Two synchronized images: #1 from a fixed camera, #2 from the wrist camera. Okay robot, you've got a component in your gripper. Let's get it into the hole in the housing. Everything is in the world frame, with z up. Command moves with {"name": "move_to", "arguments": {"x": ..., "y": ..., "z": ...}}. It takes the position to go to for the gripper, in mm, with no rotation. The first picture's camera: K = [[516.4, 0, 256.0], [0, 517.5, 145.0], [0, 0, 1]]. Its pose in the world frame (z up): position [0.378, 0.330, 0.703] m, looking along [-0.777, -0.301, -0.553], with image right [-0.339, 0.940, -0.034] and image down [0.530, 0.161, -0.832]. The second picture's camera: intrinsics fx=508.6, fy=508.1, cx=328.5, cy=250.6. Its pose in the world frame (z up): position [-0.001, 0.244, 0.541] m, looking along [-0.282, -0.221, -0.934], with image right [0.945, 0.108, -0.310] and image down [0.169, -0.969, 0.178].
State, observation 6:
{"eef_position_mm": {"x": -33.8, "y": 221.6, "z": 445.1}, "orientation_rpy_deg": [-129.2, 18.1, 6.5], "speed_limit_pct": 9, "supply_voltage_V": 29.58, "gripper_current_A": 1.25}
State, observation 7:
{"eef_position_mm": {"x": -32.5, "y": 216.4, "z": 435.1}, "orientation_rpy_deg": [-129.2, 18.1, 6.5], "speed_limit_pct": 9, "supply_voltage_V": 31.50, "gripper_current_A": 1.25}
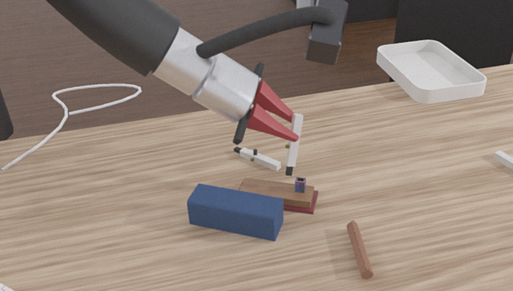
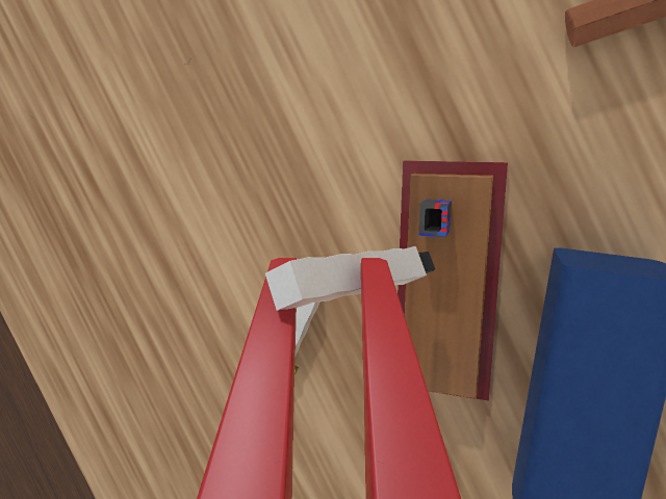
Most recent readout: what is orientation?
[-129.2, 18.1, 6.5]
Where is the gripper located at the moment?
{"x": -32.5, "y": 216.4, "z": 435.1}
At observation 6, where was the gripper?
{"x": -33.8, "y": 221.6, "z": 445.1}
